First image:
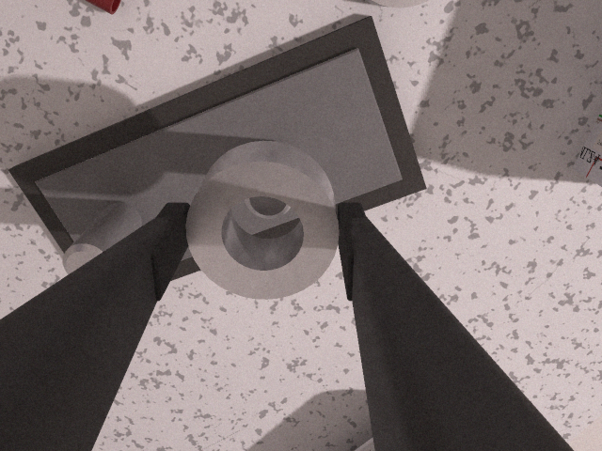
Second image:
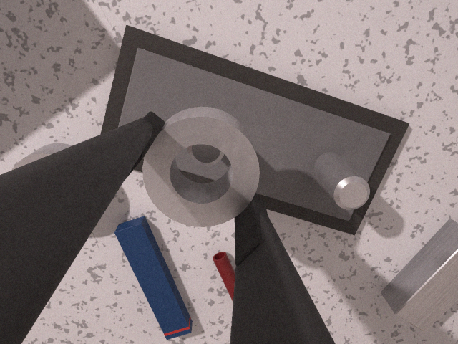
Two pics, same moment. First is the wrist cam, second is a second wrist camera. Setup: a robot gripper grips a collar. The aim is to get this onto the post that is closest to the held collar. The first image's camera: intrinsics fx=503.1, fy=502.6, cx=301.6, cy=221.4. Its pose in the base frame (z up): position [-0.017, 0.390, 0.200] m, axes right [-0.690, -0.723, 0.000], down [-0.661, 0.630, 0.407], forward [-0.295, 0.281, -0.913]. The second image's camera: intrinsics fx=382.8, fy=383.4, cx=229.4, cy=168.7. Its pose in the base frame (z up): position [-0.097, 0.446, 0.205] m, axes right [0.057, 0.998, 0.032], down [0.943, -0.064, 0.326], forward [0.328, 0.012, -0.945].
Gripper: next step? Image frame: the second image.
It's lined up and straight, so guide it straight on.
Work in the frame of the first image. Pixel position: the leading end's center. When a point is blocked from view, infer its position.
[267, 206]
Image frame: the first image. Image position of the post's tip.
[268, 198]
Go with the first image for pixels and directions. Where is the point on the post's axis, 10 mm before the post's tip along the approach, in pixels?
[266, 210]
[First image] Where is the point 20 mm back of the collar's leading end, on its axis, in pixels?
[262, 234]
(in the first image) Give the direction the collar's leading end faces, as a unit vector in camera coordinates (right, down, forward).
[0.00, -0.41, 0.91]
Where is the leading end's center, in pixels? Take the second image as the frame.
[203, 157]
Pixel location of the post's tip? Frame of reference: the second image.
[206, 149]
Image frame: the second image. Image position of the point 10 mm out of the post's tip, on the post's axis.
[205, 156]
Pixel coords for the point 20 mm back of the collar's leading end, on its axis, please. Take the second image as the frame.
[201, 174]
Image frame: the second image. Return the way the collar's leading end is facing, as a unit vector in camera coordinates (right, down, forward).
[-0.03, -0.33, 0.95]
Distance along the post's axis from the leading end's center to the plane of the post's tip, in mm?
9.8 mm
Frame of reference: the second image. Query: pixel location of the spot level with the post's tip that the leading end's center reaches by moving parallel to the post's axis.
[204, 150]
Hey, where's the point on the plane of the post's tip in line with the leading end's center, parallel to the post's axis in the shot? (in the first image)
[269, 194]
